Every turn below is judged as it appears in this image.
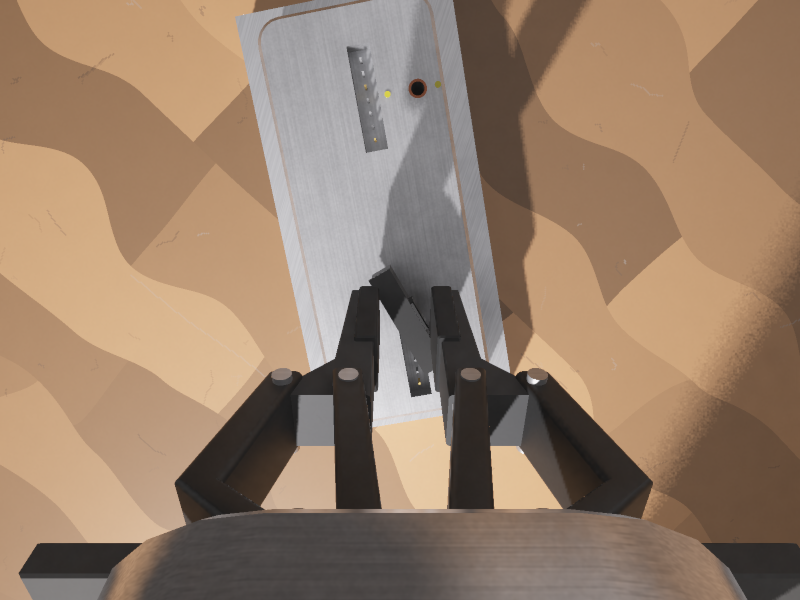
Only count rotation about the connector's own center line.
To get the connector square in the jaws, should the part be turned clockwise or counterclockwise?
Clockwise

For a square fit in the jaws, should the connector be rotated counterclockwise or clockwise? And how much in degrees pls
Clockwise, 30°
